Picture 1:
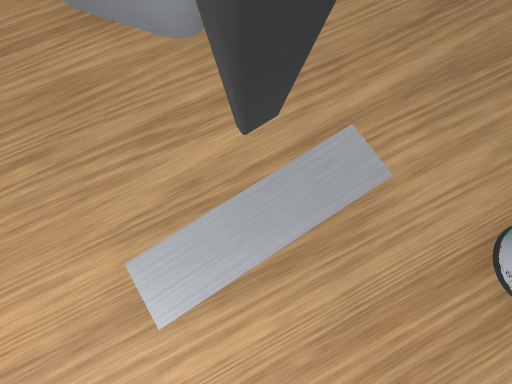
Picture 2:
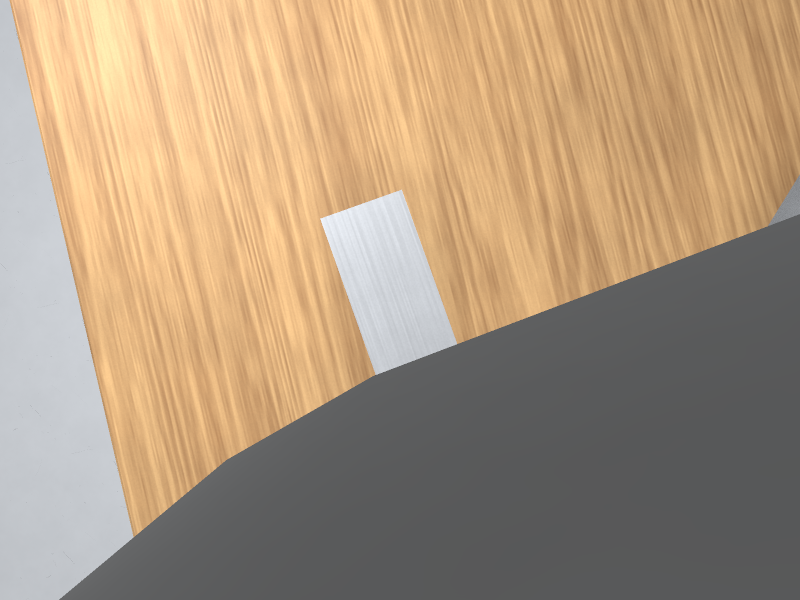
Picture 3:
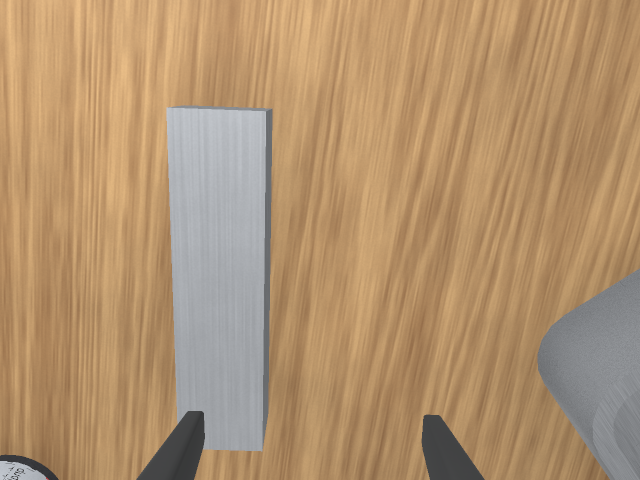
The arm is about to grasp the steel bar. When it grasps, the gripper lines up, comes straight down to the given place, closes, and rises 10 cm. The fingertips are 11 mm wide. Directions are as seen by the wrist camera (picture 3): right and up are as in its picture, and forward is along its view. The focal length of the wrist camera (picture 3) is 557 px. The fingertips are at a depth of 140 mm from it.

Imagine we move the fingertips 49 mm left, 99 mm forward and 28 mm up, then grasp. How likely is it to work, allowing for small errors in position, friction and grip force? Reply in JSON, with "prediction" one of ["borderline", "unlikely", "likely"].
{"prediction": "borderline"}
